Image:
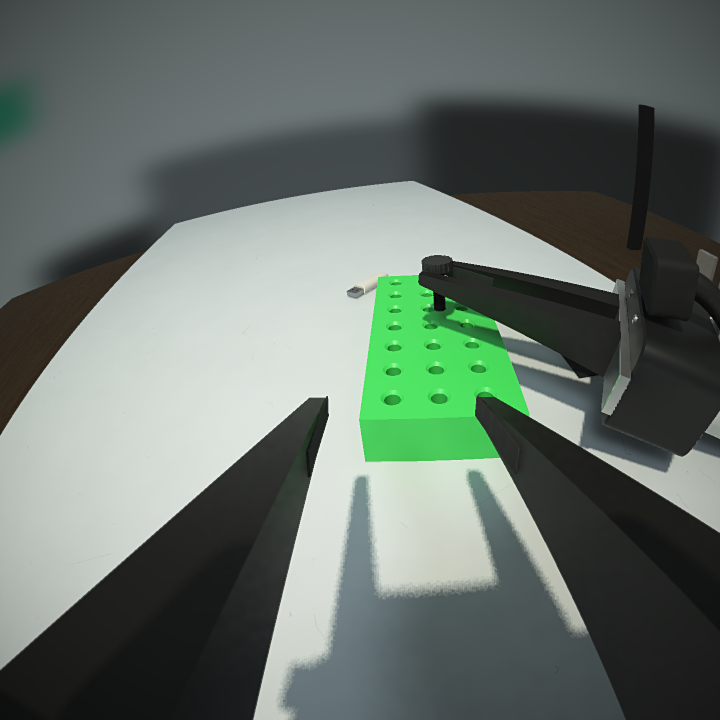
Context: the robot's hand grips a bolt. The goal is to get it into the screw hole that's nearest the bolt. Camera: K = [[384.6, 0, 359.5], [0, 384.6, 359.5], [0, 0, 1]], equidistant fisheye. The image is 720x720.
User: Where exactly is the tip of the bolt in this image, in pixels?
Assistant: [439, 309]

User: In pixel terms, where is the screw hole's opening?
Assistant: [431, 324]

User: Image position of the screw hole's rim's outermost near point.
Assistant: [430, 327]

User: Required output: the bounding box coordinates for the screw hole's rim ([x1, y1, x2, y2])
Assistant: [424, 321, 437, 327]

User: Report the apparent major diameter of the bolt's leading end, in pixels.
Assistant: 12

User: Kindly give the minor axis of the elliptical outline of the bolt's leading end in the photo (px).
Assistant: 5

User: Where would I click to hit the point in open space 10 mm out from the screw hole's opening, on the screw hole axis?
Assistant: [430, 311]

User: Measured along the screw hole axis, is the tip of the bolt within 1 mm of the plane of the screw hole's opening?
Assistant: No

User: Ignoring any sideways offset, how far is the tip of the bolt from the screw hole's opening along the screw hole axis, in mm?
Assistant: 11.4 mm

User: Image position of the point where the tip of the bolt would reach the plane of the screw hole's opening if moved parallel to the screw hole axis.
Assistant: [439, 324]

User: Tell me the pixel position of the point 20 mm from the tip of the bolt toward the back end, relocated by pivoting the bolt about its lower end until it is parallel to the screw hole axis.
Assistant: [439, 280]

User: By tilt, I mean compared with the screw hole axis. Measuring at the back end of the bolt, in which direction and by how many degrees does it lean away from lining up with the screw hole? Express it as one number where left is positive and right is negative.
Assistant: +2°

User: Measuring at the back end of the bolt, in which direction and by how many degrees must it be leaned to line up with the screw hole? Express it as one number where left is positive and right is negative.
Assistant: -2°

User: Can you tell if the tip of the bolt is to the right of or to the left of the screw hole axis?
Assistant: Right
